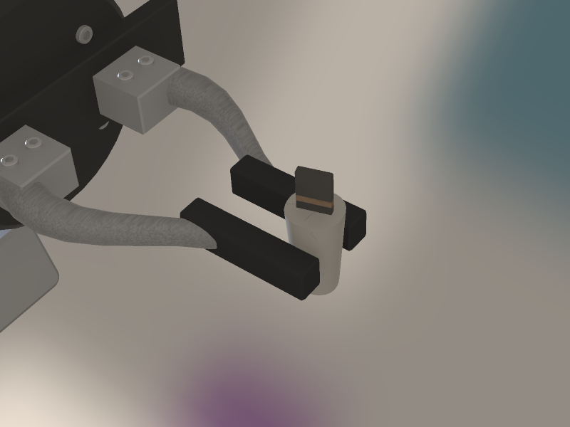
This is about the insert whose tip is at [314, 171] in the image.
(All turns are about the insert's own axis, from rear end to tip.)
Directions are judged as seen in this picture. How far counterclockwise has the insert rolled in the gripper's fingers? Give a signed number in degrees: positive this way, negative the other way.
16.8
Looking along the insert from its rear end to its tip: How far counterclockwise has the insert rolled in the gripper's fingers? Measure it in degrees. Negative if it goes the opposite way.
-16.8
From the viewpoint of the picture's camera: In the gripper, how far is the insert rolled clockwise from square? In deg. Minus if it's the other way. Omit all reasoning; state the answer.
-16.8
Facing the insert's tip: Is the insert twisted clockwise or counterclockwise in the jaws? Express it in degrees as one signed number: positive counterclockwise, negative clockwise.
16.8
